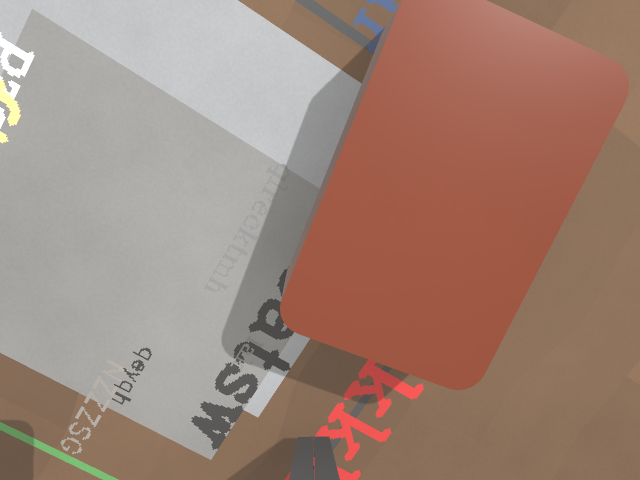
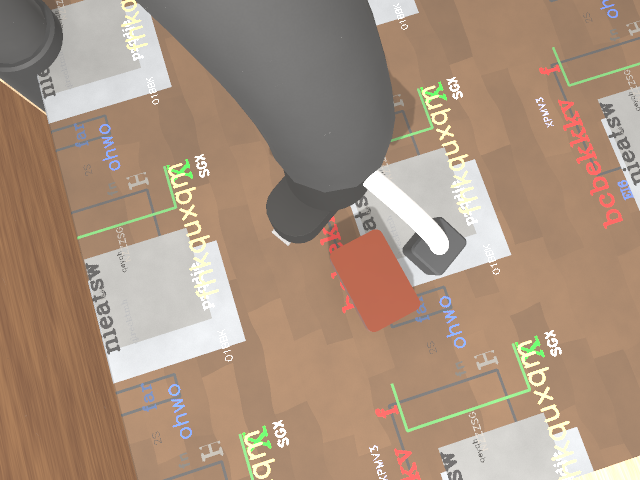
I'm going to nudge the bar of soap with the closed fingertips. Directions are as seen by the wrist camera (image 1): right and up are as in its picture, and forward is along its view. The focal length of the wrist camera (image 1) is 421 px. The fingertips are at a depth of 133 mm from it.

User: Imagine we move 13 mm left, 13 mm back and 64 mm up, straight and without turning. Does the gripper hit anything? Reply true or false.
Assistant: true
